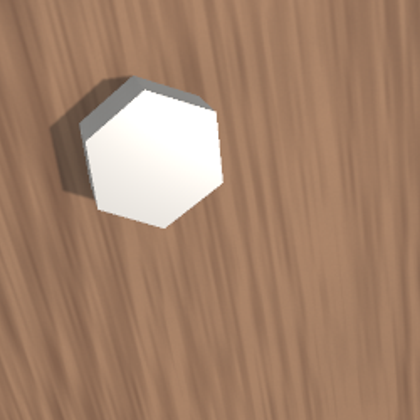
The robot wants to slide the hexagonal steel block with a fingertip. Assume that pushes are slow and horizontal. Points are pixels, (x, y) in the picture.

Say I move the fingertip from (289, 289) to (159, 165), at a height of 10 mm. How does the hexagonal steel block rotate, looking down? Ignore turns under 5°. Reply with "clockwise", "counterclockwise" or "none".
none
